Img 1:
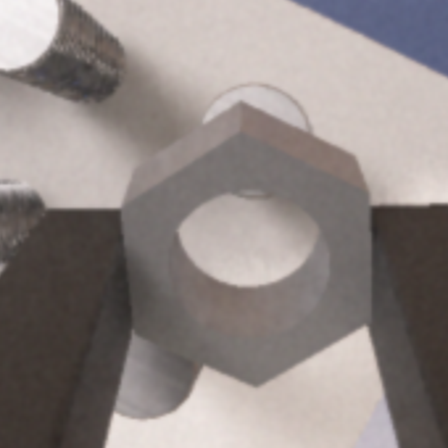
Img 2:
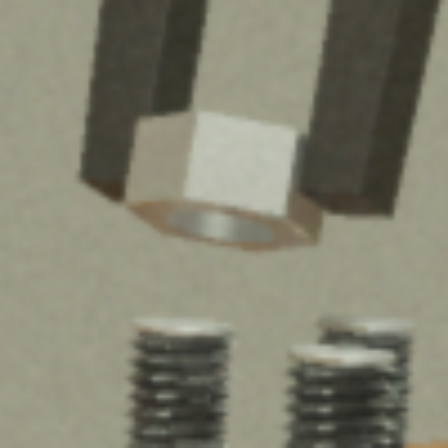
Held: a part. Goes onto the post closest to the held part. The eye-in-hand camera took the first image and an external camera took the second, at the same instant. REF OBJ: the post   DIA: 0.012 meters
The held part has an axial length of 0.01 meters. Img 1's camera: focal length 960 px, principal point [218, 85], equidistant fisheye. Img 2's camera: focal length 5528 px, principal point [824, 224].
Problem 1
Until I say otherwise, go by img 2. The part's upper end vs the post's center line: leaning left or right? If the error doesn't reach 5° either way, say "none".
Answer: right

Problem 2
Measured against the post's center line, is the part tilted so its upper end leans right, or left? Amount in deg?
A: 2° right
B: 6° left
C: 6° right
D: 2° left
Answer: C

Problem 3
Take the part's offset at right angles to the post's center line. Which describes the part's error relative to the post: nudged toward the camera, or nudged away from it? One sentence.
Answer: It's nudged away from the camera.

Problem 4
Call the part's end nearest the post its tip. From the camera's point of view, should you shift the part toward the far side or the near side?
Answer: The near side

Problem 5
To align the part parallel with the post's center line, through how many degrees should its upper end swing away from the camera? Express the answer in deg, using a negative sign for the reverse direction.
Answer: -17

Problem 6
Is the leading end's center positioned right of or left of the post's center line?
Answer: right

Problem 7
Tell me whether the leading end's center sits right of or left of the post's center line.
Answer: right
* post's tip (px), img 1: [253, 140]
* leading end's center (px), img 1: [248, 221]
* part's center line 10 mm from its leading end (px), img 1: [249, 266]
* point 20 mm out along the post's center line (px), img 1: [246, 130]
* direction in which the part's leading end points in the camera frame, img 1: [0.03, -0.22, 0.98]
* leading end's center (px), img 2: [221, 226]
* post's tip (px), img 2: [183, 323]
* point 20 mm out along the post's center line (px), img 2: [193, 141]
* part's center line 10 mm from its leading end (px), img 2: [236, 140]
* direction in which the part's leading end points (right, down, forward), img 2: [-0.14, 0.96, -0.24]
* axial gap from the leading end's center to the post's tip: 10.3 mm
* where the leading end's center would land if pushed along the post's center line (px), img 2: [216, 319]
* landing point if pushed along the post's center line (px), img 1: [252, 216]
